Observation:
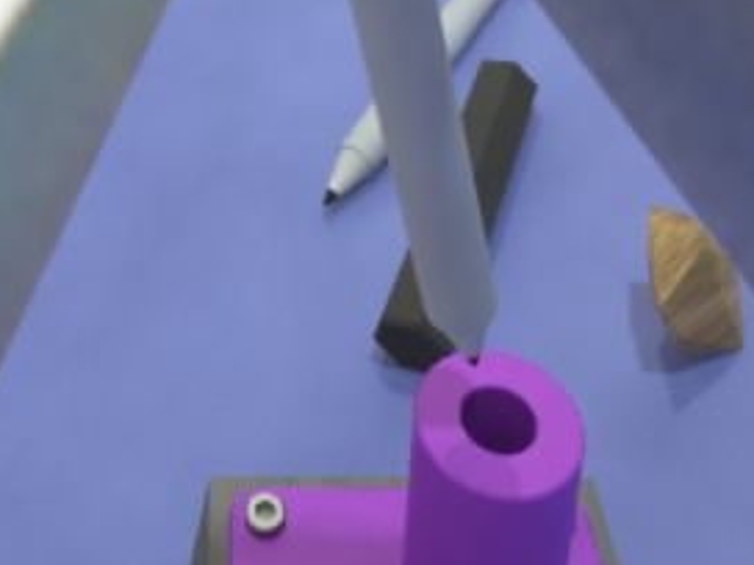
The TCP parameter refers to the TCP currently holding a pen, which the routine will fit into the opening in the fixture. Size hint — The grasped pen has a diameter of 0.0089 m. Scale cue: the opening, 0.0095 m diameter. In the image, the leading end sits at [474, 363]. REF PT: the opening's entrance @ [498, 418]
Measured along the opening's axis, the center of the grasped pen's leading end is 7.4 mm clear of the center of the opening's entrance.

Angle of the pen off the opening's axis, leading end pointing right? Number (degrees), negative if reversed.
11
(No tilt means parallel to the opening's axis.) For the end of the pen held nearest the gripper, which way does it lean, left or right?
left
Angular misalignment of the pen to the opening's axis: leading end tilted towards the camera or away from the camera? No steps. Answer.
Away
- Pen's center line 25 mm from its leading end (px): [445, 233]
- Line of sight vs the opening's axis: 40 degrees
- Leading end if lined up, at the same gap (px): [503, 375]
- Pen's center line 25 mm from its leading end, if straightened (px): [489, 206]
